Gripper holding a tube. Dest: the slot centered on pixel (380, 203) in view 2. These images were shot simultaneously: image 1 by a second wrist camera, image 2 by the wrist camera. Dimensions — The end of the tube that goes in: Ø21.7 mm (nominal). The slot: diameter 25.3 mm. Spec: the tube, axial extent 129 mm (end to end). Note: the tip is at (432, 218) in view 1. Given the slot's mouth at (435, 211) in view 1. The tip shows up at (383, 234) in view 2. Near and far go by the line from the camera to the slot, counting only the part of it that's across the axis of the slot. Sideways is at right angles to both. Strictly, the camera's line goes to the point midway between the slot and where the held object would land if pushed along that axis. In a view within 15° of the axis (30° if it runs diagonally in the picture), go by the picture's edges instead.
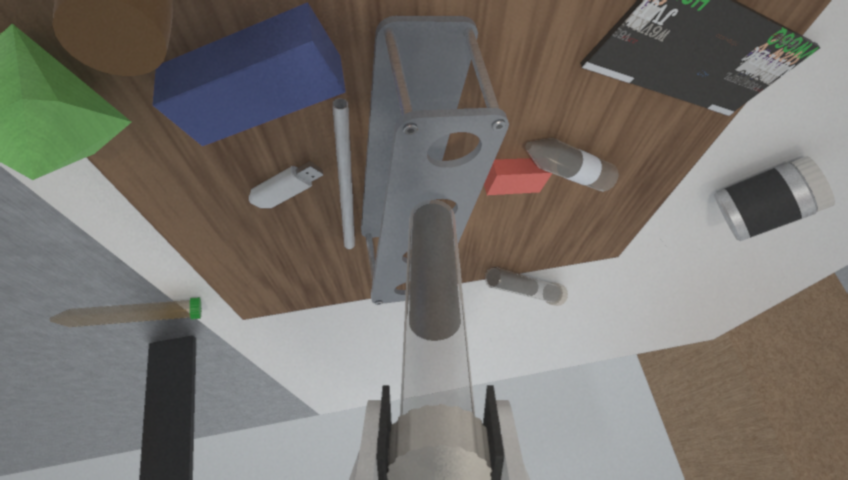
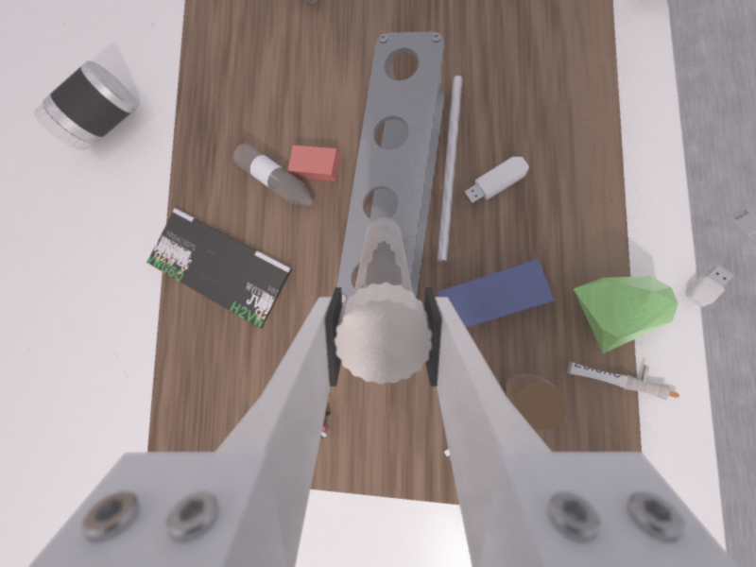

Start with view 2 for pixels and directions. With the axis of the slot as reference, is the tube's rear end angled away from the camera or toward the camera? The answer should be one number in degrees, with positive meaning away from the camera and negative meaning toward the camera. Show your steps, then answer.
Tip at (383, 234)
50 mm back along its center line: (383, 258)
If it were straight, that would be at (364, 206)
The difference has a component of 49.3 px toward the camera
At about 1.96 px/mm, that's 49.3 / 1.96 = 25.2 mm
Its rear end leans asin(25.2 / 50) = 30° that way, so its tip points away from the camera
Answer: -30

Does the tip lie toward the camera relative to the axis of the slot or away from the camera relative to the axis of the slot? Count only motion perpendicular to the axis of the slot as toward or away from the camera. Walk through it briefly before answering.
View 2: tip at (383, 234), slot at (380, 203)
View 1: tip at (432, 218), slot at (435, 211)
Let g be the gap along the axis, d the offset away from view 2's camera, and s the offset to the right in view 2
s ≈ -8.3 mm
In view 2 it looks -17.2 mm out along the axis: 0.4 g + 0.92 d + 0.04 s = -17.2
In view 1 it looks 2.8 mm out along the axis: 0.87 g + 0.46 d + 0.18 s = 2.8
Solving: g = 19.0 mm, d = -26.6 mm
Answer: Toward

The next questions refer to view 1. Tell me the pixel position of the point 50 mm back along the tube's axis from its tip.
(433, 284)

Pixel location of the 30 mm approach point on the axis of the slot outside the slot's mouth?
(446, 261)

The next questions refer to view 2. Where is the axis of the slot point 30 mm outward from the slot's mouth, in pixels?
(370, 186)

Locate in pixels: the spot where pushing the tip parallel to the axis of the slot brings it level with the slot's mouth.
(388, 242)

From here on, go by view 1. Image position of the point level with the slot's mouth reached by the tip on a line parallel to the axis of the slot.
(424, 185)

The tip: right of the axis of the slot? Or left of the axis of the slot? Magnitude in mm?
Left, 2.3 mm
